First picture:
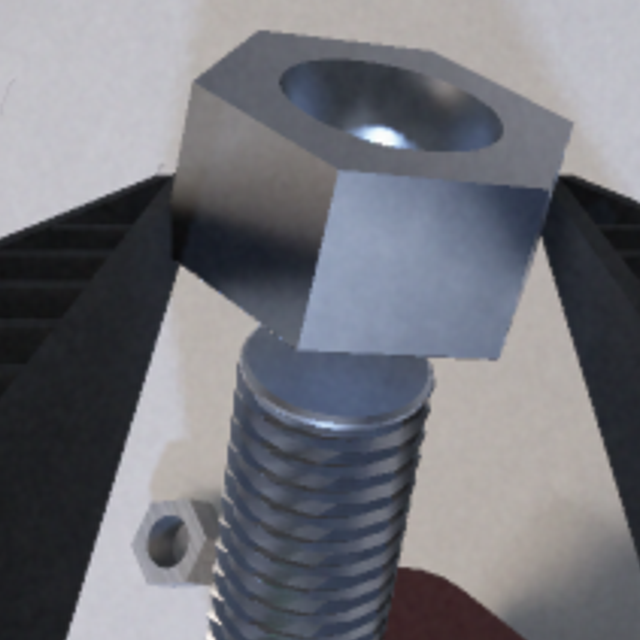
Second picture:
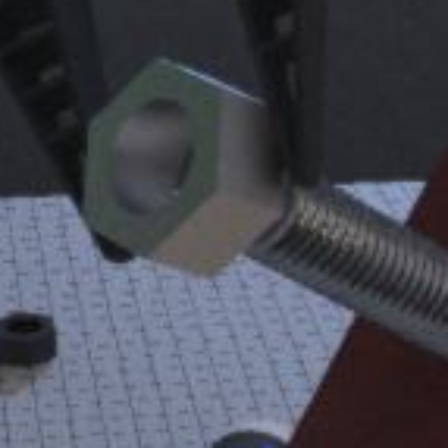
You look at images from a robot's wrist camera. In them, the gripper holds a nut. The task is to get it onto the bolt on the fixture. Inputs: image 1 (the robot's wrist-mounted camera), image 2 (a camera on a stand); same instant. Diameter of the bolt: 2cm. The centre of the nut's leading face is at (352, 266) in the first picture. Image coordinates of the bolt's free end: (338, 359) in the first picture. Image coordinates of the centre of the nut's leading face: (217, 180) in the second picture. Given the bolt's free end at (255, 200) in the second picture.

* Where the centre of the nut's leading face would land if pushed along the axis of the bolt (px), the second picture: (255, 200)
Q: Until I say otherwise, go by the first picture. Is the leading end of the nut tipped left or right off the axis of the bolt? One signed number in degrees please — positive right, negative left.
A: -4
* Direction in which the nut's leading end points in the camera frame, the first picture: [-0.21, 0.90, 0.38]
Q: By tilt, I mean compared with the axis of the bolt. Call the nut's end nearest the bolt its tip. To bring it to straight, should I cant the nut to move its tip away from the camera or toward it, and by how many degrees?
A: Tip away from the camera, 5°
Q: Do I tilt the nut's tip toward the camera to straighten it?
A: No.
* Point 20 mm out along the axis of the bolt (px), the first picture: (365, 182)
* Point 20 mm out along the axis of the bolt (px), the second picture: (184, 161)
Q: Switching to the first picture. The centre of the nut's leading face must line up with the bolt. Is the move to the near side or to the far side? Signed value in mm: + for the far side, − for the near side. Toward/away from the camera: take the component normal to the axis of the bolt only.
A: -0.1
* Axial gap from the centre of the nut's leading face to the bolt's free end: 10.8 mm
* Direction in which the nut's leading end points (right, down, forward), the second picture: [0.60, 0.30, 0.75]
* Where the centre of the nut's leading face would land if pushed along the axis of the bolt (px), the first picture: (338, 359)
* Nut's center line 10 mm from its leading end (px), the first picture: (375, 172)
